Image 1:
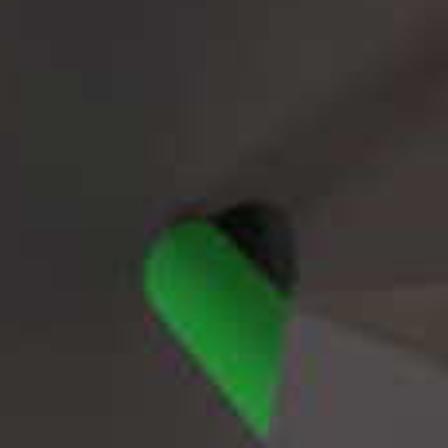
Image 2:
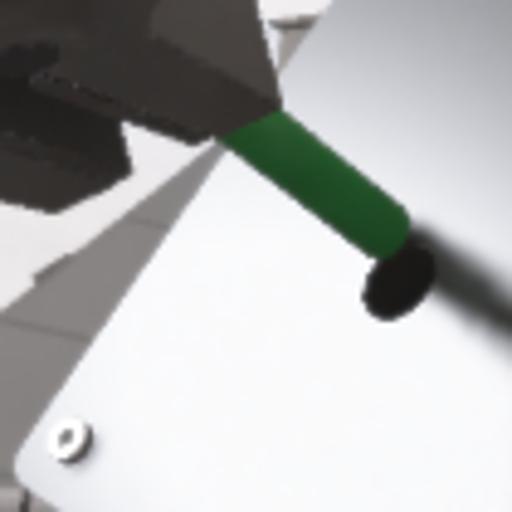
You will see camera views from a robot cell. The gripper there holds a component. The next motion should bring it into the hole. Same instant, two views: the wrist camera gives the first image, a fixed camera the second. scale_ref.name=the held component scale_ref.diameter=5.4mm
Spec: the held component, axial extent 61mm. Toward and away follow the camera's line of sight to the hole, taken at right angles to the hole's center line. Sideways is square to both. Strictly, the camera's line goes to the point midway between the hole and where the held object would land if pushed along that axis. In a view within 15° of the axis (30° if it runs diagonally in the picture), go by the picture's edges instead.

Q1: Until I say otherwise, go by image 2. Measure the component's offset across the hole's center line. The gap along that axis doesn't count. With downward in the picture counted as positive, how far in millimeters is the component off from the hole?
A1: -2.6 mm

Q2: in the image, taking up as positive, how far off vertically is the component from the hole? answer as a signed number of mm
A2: +2.6 mm

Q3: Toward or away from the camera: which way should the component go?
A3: Toward the camera
